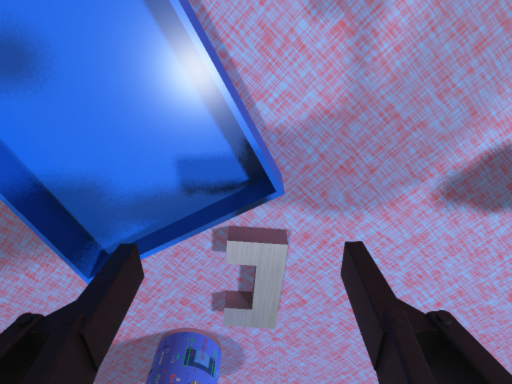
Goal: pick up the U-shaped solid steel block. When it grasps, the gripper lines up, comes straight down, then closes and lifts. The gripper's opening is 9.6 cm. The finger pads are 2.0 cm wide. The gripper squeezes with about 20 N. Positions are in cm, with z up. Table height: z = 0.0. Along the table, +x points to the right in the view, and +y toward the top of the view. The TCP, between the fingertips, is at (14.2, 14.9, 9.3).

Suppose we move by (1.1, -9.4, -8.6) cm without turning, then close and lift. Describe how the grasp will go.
It's held firmly, and lifts cleanly.

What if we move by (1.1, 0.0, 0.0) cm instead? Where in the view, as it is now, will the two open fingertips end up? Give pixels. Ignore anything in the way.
(164, 261) and (366, 259)

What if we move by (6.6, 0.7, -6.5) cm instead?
(273, 188) and (420, 186)

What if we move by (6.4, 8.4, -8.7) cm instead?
(271, 59) and (430, 56)

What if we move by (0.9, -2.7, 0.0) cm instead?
(167, 302) and (353, 301)
